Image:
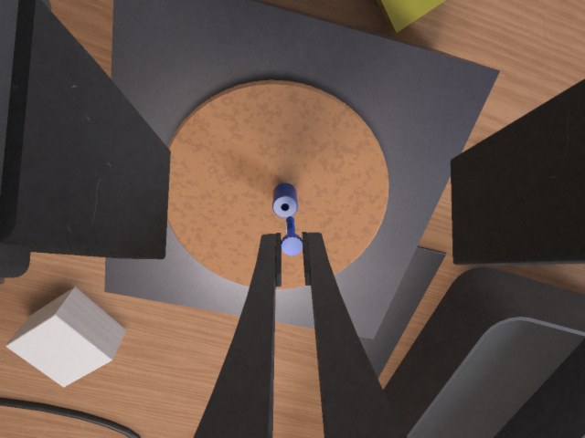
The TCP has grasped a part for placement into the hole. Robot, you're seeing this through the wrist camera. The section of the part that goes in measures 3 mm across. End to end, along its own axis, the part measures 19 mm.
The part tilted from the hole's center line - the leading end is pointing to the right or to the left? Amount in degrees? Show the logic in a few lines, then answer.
Leading end at (290, 219)
10 mm back along its center line: (291, 233)
If it were straight, that would be at (290, 233)
The difference has a component of 0.7 px to the right
At about 2.91 px/mm, that's 0.7 / 2.91 = 0.2 mm
Its rear end leans asin(0.2 / 10) = 1° that way, so its leading end points to the left
Answer: left, 1 deg
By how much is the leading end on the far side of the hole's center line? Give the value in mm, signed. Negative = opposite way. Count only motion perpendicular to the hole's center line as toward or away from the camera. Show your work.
Leading end at (290, 219), hole at (285, 207)
Gap along the axis ≈ 7.2 mm
Pushed straight in, it lands at (289, 210)
Its miss has a component of 3.4 px further from the camera
Scale that way ≈ 2.35 px/mm
Offset = 3.4 / 2.35 = 1.4 mm
Answer: 1.4
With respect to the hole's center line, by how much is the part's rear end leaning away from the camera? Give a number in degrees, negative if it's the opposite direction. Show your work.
Leading end at (290, 219)
10 mm back along its center line: (291, 233)
If it were straight, that would be at (290, 233)
The difference has a component of 0.0 px further from the camera
At about 2.51 px/mm, that's 0.0 / 2.51 = 0.0 mm
Its rear end leans asin(0.0 / 10) = 0° that way
Answer: 0
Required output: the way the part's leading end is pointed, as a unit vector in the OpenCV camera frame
[-0.04, -0.49, 0.87]
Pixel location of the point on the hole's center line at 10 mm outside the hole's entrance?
(285, 219)
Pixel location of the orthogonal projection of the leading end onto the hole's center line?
(285, 216)
